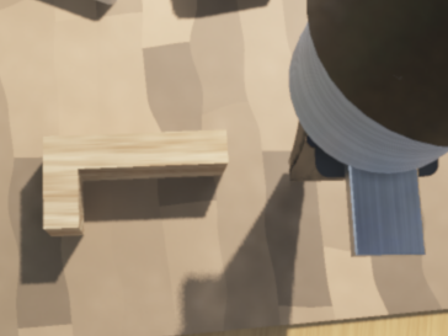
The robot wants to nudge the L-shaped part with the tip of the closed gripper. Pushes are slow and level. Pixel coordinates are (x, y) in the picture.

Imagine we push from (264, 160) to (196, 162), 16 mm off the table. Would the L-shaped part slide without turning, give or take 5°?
Yes.
